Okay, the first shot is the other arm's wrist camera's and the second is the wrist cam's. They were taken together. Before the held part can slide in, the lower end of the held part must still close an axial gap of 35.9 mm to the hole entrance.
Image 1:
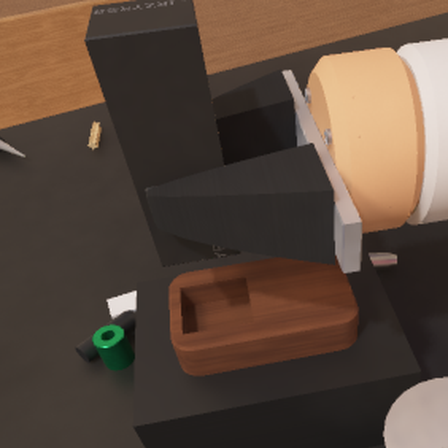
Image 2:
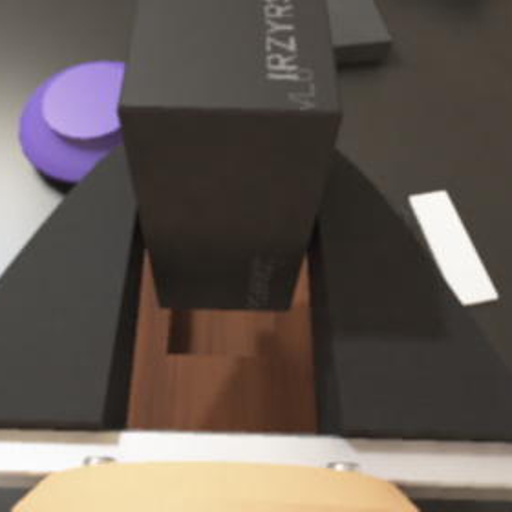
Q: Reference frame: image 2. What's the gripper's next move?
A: Shift the held part 0.6 mm away from the camera. Then guide it straight in.
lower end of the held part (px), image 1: (199, 238)
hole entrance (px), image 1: (215, 304)
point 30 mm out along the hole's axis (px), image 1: (201, 250)
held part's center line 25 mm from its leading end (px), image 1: (184, 181)
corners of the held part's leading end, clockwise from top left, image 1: (162, 223), (232, 212), (239, 254), (163, 266)
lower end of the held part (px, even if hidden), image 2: (225, 249)
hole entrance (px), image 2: (223, 298)
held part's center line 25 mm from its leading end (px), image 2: (227, 200)
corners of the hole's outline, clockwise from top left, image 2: (175, 247), (274, 249), (279, 357), (166, 354)
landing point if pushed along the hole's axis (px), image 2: (224, 300)
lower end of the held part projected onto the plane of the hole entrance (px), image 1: (216, 303)
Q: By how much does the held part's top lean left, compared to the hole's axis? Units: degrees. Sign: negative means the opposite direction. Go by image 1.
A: 0
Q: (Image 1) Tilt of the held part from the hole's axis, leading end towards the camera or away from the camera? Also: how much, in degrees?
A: 0°
